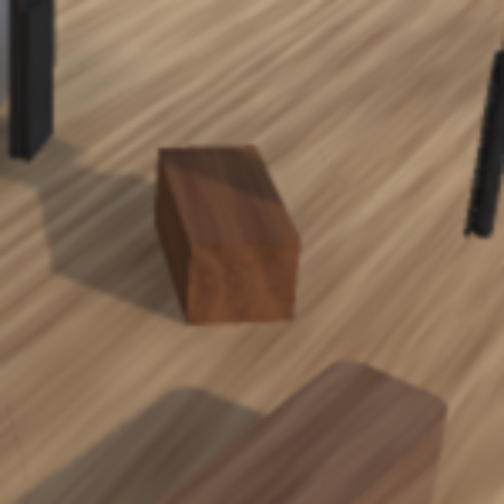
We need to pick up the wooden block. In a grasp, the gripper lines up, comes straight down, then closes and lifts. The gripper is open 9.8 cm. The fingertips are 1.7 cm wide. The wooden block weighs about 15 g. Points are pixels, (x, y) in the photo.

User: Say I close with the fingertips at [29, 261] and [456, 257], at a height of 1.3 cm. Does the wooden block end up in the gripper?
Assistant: Yes
